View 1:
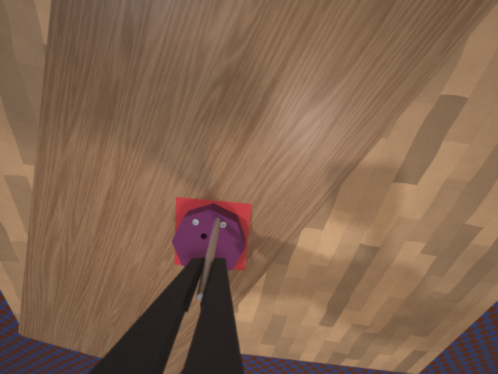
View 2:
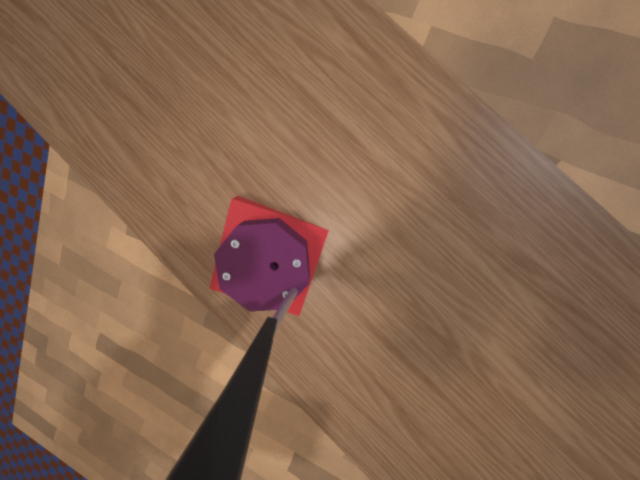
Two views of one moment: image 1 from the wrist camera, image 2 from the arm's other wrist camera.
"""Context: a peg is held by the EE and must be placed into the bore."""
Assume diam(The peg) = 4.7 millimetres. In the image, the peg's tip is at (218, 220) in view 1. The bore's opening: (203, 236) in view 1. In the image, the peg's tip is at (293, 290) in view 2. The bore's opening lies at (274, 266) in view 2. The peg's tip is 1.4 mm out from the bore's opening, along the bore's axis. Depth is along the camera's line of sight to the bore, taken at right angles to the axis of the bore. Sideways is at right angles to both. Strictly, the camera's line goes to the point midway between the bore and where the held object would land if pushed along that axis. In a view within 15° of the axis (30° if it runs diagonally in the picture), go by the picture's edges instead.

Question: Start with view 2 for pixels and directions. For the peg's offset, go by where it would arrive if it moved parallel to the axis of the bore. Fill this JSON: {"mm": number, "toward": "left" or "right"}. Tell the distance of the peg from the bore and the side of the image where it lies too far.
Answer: {"mm": 15.2, "toward": "right"}
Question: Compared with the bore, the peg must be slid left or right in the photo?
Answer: Left
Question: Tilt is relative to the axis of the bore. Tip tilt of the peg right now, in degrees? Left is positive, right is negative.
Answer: -7°
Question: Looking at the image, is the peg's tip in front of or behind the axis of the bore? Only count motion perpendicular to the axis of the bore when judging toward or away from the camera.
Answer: behind
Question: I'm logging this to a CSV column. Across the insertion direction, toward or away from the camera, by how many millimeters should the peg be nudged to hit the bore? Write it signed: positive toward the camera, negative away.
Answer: 9.3
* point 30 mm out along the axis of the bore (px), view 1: (194, 258)
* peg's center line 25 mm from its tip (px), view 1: (213, 239)
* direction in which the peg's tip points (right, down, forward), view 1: [-0.02, -0.37, 0.93]
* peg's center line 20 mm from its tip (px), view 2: (284, 306)
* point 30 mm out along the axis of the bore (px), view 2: (262, 288)
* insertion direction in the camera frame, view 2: [0.02, -0.26, 0.97]
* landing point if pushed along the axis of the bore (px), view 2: (294, 289)
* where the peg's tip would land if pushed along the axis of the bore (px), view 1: (218, 219)
